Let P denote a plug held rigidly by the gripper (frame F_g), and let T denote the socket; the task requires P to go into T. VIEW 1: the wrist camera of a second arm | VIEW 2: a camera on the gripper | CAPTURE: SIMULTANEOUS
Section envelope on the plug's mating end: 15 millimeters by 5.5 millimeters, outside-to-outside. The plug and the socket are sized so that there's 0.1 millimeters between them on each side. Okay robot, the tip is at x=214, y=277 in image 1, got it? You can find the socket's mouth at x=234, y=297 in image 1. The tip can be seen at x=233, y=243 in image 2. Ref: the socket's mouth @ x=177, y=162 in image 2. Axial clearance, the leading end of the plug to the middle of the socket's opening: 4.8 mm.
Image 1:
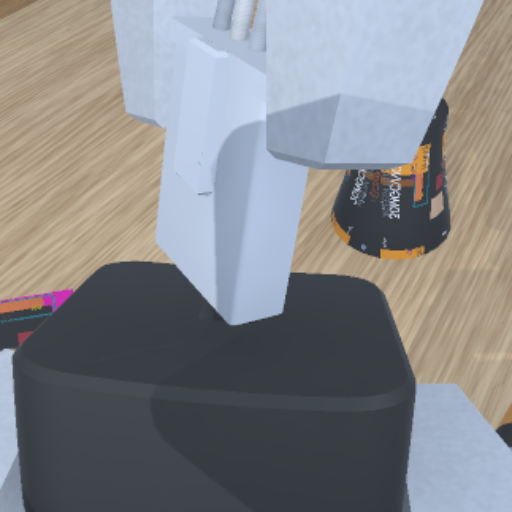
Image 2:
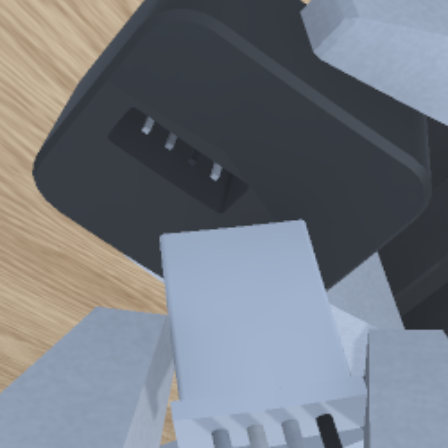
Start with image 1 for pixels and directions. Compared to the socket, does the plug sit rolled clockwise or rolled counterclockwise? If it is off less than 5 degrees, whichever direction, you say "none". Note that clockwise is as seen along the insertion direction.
counterclockwise

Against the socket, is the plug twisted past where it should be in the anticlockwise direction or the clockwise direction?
anticlockwise

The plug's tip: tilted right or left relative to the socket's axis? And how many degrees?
5 degrees left

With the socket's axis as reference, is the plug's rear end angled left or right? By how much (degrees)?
5 degrees right

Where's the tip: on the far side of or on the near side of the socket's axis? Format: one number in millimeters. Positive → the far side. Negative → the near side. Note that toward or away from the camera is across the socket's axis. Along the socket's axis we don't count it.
-8.8

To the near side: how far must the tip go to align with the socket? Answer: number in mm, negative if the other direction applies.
-8.8

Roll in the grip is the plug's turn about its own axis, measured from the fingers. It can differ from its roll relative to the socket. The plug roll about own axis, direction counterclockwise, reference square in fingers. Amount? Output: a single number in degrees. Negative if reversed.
-1

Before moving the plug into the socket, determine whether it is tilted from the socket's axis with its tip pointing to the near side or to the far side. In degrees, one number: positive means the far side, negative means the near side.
16

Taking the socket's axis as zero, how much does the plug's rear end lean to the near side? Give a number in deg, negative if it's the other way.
16
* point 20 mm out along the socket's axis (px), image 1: x=242, y=109
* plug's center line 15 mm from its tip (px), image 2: x=257, y=358
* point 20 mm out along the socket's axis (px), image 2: x=132, y=298
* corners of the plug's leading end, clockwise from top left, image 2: x=158, y=232, x=304, y=217, x=303, y=251, x=163, y=267
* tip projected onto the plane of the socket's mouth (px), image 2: x=239, y=213
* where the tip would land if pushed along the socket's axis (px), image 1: x=213, y=325
